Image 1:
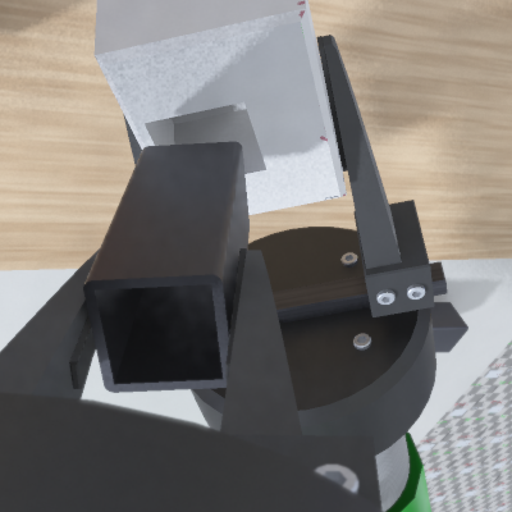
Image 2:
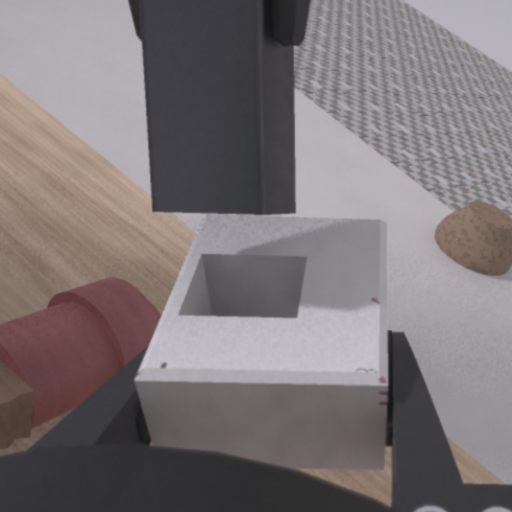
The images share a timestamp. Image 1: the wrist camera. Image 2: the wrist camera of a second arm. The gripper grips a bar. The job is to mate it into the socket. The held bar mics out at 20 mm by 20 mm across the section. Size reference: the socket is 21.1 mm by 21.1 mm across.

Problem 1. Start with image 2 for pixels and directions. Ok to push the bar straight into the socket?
No. Swing the bar's tail end 5° left and 26° to the near side, pivoting on its tip. Twist it 9° counterclockwise, as seen from its tail end. Shift the bar 2 mm right and 3 mm to the near side. Then push it straight in.
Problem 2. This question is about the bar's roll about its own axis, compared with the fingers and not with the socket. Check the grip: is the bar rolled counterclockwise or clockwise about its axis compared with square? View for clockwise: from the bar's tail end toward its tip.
Counterclockwise
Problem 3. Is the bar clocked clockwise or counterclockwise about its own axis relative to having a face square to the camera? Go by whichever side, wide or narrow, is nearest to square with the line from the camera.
Clockwise
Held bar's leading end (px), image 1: (197, 190)
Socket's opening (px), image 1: (208, 147)
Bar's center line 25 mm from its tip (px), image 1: (182, 248)
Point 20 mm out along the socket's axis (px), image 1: (212, 220)
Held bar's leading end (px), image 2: (228, 212)
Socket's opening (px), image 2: (246, 284)
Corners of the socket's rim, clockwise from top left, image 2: (201, 253), (307, 256), (297, 318), (177, 315)
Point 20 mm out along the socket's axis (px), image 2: (234, 184)
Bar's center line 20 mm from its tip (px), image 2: (224, 92)
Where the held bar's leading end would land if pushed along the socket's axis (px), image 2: (237, 276)
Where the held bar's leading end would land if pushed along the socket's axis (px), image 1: (194, 142)
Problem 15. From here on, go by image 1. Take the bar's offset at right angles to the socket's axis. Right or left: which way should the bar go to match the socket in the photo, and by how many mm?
Right, 3 mm
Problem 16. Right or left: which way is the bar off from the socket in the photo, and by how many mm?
Left, 3 mm
